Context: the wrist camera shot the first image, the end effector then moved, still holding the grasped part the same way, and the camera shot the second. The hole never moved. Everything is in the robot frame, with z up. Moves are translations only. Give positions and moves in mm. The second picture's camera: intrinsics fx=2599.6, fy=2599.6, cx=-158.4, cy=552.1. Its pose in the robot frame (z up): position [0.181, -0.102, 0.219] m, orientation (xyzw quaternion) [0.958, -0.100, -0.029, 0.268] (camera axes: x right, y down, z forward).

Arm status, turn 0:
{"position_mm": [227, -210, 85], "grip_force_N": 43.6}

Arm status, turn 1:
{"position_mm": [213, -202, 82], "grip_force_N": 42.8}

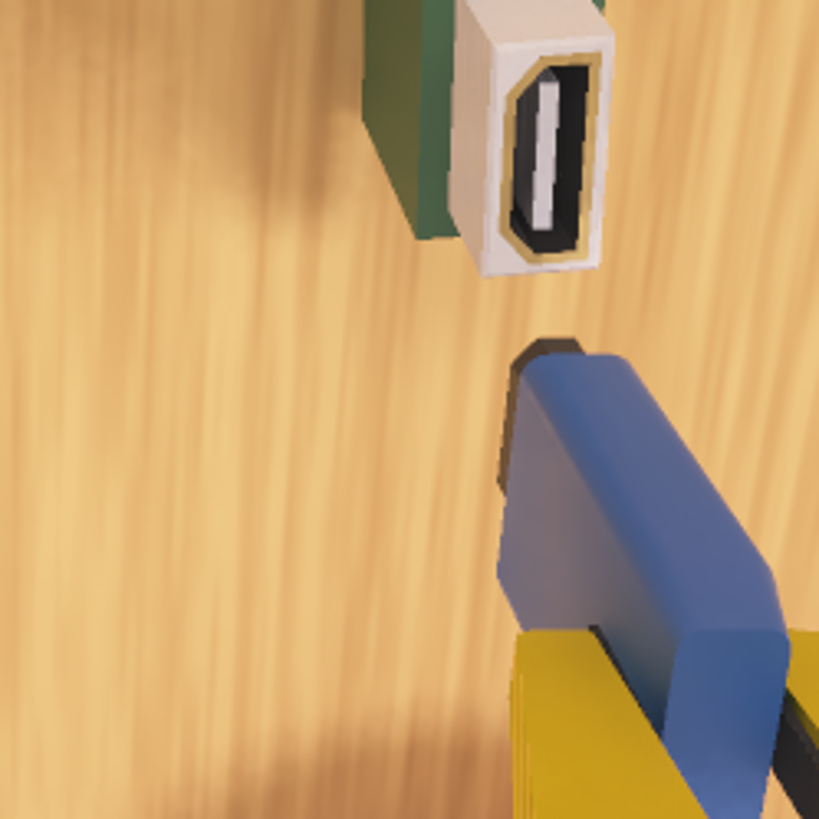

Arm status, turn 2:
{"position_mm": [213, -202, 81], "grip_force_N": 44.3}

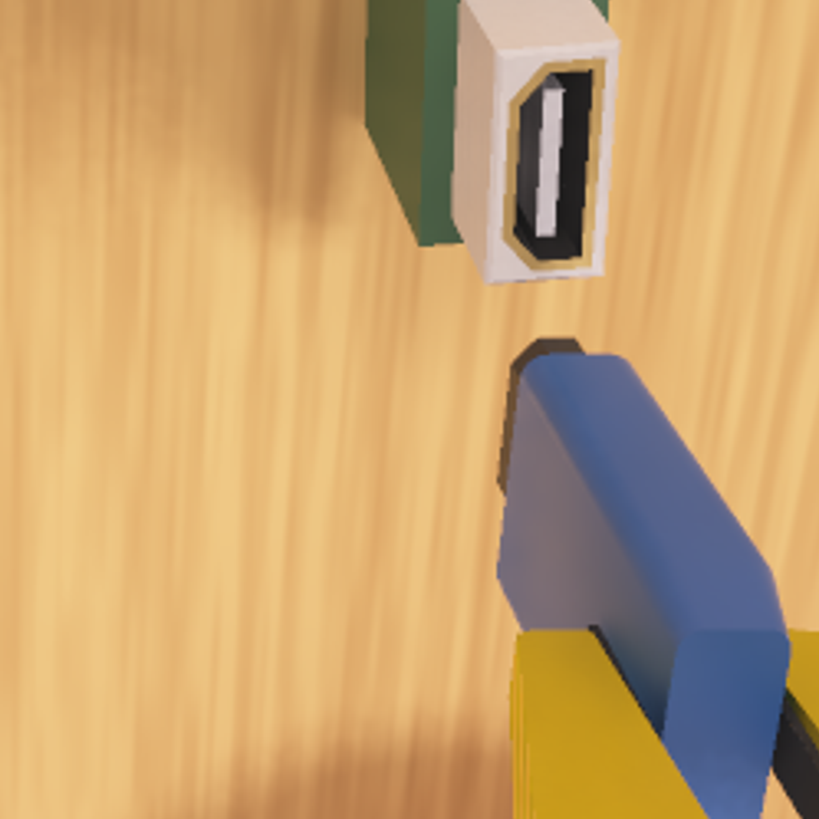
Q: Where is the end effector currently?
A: [213, -202, 81]
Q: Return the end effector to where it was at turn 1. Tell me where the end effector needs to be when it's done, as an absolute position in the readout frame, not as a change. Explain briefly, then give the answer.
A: Now at [213, -202, 81]
Move by [0, 0, 1]
x: 213 + 0 = 213
y: -202 + 0 = -202
z: 81 + 1 = 82
Answer: [213, -202, 82]
